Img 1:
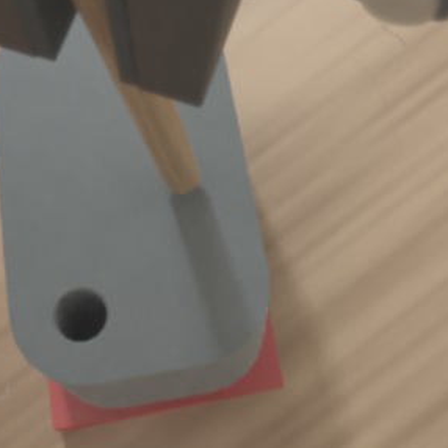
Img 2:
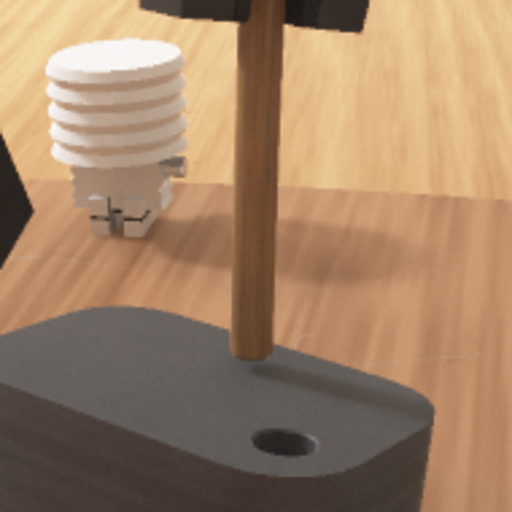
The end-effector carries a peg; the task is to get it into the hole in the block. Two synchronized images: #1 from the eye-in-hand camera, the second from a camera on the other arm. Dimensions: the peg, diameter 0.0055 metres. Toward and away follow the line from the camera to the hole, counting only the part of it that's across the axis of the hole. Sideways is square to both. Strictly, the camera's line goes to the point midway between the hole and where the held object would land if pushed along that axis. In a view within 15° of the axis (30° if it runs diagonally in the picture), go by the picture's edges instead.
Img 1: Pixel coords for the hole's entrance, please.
(80, 315)
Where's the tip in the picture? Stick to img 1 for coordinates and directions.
(181, 176)
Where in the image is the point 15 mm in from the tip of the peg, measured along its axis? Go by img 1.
(164, 136)
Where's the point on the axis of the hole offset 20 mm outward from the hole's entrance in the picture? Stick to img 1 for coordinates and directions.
(52, 281)
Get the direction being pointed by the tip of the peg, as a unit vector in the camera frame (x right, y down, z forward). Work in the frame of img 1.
[0.13, 0.38, 0.92]
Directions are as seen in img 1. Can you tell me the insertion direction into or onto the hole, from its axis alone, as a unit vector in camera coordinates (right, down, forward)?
[0.03, 0.38, 0.92]
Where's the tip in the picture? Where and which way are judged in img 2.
(251, 353)
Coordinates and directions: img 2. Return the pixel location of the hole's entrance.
(285, 441)
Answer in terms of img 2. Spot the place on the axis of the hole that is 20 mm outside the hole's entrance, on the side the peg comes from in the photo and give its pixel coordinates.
(302, 270)
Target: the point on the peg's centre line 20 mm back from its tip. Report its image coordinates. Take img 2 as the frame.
(255, 204)
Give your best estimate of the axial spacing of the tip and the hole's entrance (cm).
0.18
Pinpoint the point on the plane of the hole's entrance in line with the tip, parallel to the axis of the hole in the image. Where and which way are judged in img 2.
(250, 366)
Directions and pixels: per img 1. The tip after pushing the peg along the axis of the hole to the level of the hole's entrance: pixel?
(182, 180)
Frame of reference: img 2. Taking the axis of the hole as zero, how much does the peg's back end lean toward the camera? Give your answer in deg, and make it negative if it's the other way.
4
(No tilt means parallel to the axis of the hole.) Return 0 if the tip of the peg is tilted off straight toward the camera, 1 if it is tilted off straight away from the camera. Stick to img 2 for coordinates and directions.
1
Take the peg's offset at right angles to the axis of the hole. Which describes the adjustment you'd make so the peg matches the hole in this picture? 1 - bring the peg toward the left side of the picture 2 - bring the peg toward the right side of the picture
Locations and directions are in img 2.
2
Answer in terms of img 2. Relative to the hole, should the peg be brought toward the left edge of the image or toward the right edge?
It should be brought toward the right edge.
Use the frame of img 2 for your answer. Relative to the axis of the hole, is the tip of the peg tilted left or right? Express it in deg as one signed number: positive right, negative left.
4
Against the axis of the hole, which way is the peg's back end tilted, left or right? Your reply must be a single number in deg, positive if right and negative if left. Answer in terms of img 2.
-4
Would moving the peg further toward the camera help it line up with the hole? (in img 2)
Yes
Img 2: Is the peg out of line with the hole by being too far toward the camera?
No
